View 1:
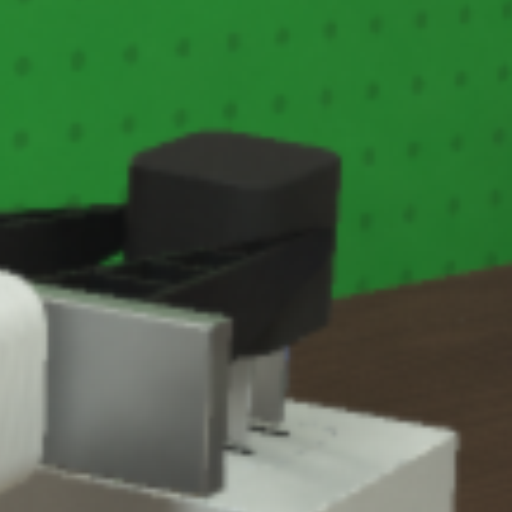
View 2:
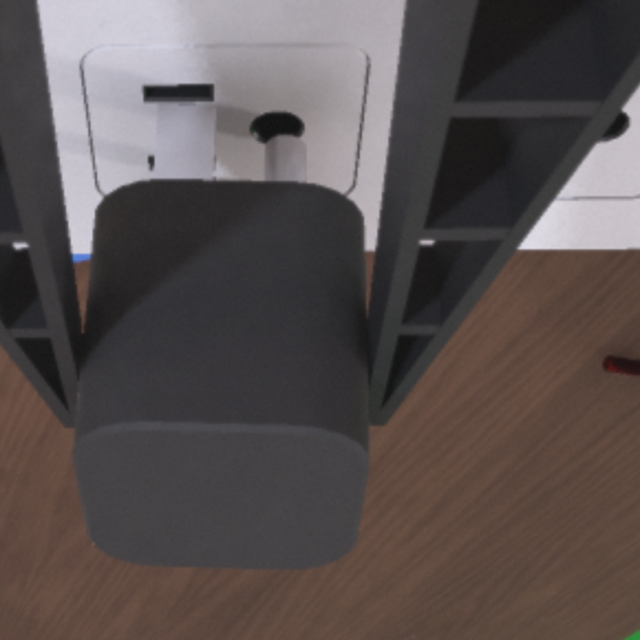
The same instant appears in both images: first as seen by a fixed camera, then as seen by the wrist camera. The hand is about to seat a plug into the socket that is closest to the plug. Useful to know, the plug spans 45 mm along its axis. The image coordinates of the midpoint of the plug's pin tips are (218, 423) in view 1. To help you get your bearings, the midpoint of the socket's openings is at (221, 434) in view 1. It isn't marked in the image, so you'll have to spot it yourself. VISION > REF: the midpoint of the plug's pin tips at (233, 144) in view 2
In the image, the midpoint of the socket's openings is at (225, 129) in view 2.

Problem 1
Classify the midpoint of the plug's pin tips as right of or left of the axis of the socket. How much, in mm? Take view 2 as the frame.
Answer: 0.9 mm right

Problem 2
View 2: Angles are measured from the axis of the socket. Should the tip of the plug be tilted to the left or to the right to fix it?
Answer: The tip should be tilted to the left.

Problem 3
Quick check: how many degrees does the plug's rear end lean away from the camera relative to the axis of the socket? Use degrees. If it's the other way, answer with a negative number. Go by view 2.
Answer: -1
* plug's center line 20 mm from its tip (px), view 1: (226, 306)
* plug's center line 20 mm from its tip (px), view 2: (228, 291)
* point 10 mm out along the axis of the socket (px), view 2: (226, 201)
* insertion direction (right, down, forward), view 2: [-0.01, -0.87, 0.50]
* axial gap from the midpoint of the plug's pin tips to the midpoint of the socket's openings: 1.5 mm
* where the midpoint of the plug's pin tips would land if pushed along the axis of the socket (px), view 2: (233, 133)
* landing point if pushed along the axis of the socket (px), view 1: (218, 432)

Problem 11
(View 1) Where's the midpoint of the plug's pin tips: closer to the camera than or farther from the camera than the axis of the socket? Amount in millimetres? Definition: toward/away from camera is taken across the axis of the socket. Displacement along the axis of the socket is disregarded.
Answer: 1.2 mm farther

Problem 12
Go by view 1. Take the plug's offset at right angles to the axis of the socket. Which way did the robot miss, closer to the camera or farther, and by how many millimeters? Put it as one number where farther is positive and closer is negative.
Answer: +1.2 mm
